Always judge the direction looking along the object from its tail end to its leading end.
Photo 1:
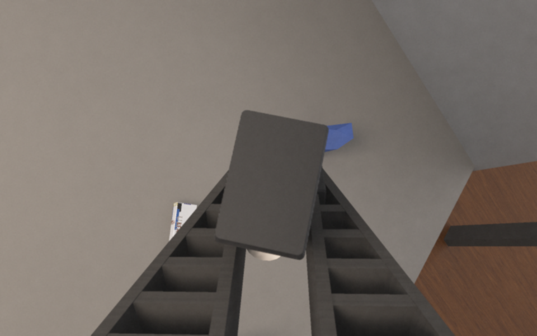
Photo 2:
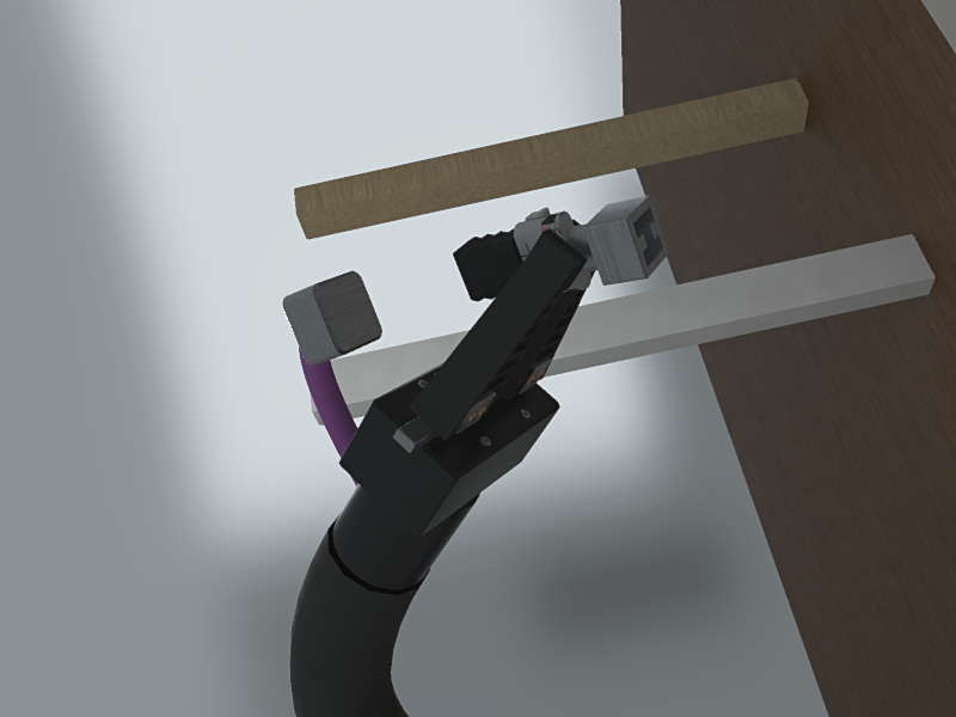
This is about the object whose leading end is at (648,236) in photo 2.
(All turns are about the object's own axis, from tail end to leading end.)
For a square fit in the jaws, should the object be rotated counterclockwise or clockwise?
counterclockwise
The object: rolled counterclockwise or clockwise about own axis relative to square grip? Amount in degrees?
11° clockwise
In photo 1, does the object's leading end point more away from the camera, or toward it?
away
